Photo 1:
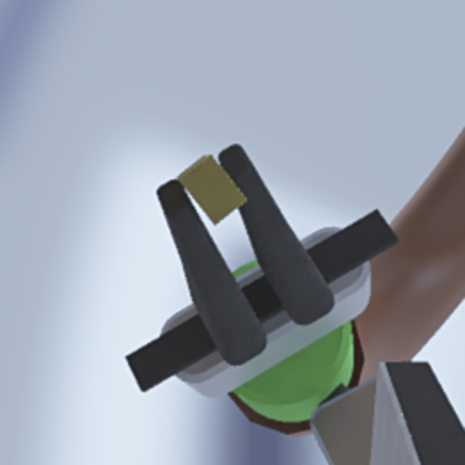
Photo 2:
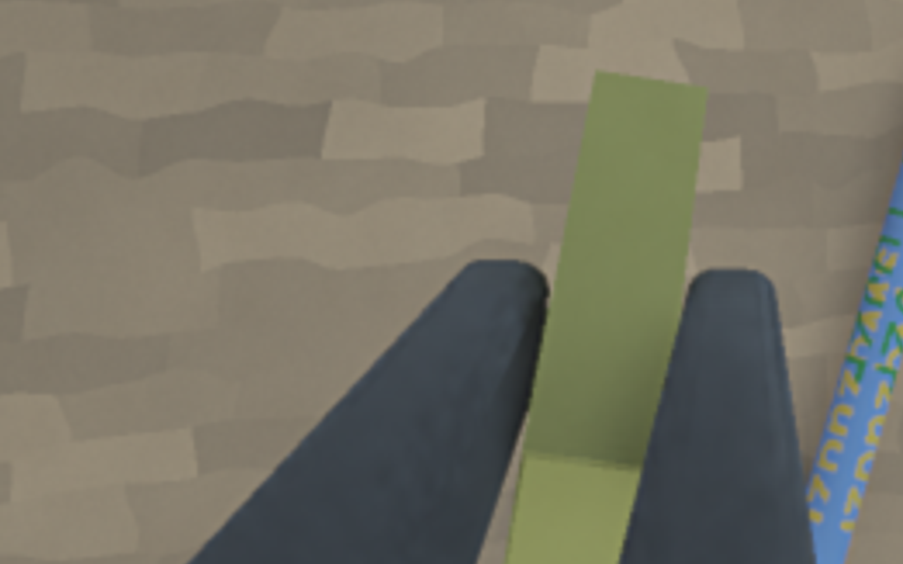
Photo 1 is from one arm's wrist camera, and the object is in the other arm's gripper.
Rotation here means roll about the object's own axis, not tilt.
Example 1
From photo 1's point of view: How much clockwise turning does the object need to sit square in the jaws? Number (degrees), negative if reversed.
9
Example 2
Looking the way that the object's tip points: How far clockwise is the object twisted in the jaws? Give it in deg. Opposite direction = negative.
9
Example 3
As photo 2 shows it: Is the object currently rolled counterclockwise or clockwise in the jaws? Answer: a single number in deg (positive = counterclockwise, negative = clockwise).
-9
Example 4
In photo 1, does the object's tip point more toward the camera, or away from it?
Toward
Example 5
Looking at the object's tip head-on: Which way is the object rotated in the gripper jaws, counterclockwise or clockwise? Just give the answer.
Counterclockwise
